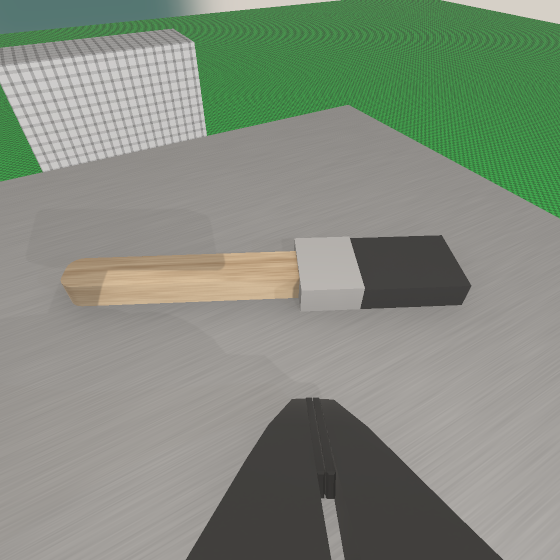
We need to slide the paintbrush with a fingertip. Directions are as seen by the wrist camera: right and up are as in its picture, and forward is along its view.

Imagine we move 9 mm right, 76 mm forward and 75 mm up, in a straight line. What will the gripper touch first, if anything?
The paintbrush

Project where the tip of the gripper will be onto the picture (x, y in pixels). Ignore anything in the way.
(316, 217)

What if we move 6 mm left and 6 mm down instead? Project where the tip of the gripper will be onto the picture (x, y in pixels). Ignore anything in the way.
(295, 425)

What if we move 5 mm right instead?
(326, 406)
